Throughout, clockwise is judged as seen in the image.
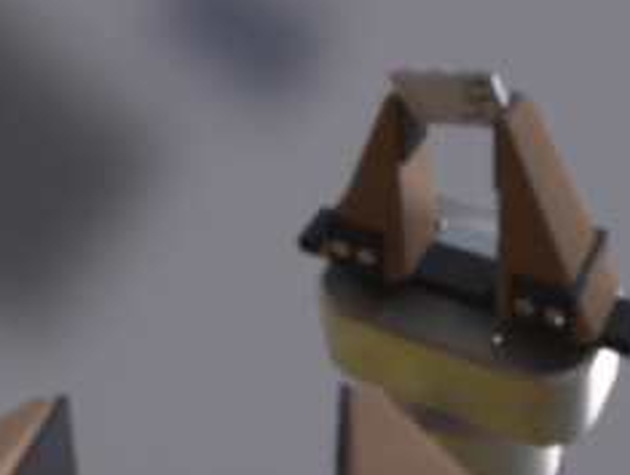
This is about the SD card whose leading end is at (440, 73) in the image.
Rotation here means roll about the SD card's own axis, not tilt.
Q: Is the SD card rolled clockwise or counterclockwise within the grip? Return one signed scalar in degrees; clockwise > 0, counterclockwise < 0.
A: -12
